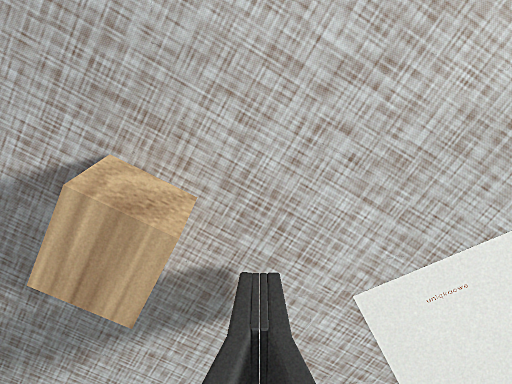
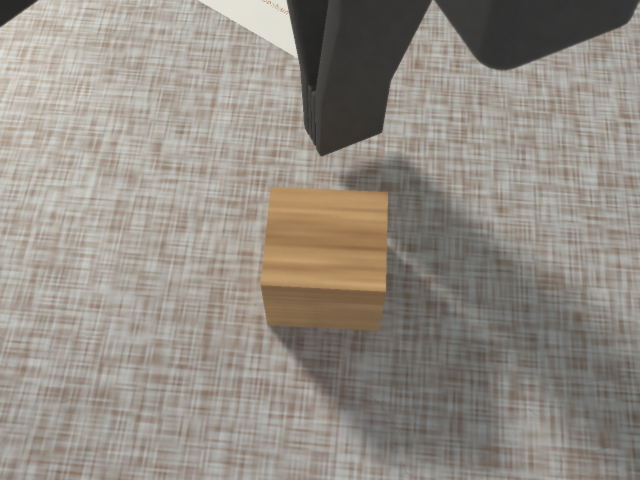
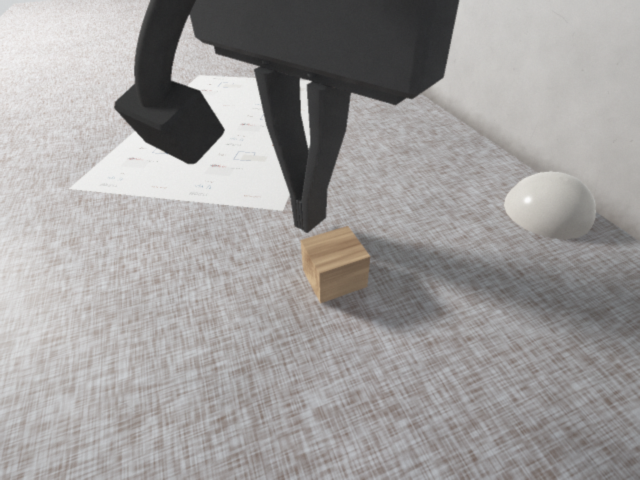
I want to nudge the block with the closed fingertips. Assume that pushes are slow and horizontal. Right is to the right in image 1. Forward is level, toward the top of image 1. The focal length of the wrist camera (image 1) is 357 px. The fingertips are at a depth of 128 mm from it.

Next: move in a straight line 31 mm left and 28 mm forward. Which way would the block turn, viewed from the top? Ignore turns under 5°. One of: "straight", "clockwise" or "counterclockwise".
counterclockwise

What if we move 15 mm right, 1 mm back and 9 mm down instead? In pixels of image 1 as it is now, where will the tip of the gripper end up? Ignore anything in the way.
(297, 286)

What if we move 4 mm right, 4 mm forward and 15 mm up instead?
(271, 320)
